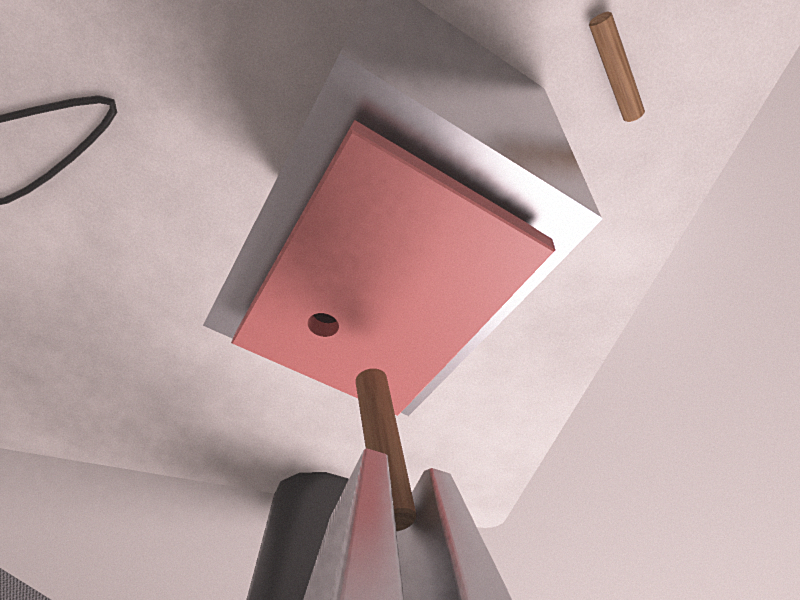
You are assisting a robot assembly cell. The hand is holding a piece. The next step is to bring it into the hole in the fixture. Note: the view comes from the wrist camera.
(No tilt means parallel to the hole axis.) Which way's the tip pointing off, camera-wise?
Away from the camera.
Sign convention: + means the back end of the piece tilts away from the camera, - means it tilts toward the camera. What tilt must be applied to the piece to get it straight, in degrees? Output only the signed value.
+3.2
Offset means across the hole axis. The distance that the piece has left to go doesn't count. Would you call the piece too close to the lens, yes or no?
No
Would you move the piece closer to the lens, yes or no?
Yes
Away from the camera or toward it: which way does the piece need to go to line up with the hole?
toward
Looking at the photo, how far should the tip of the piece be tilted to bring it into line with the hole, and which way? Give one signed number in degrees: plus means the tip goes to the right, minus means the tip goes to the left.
13.0°
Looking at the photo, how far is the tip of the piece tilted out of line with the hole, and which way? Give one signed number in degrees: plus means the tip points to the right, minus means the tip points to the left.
-13.0°
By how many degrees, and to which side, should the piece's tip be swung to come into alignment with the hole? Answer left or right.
13.0 degrees, right
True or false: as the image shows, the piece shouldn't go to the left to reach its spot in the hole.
False
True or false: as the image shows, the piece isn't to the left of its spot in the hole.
True
